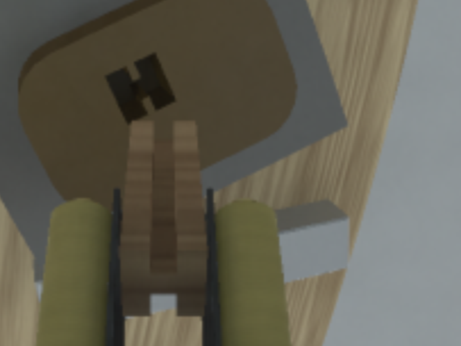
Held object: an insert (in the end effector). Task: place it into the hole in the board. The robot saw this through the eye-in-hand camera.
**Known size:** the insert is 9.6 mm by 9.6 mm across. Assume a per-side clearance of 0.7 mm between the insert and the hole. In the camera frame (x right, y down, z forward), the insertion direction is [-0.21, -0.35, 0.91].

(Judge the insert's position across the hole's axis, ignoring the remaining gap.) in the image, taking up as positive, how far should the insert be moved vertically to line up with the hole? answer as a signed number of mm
+2.8 mm

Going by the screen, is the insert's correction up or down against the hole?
The correction is up on the screen.

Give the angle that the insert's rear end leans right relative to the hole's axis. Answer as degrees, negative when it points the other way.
-12

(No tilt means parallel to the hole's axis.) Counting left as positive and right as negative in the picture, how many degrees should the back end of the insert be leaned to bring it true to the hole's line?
-12°

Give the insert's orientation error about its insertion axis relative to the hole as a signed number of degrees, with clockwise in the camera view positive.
22°

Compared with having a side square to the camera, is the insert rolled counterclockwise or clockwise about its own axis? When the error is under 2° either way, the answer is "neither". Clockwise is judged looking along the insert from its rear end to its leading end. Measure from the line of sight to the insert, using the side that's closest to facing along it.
neither

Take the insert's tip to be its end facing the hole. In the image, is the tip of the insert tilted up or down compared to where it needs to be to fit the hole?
up

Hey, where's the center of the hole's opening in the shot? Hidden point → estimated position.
[141, 88]

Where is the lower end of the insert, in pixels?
[163, 149]

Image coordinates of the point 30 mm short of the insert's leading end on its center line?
[163, 271]

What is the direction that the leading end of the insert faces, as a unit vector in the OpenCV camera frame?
[0.00, -0.53, 0.85]

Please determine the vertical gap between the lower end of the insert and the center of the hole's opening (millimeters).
30.6 mm

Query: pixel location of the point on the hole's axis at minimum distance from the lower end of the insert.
[177, 130]

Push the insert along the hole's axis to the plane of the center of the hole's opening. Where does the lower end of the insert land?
[130, 103]
